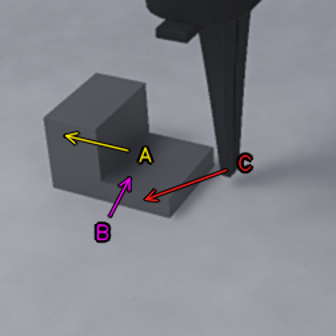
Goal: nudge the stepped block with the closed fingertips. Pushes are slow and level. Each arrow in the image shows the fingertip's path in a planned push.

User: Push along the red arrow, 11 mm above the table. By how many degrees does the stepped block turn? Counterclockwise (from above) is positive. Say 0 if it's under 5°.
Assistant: -24

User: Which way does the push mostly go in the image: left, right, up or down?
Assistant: left
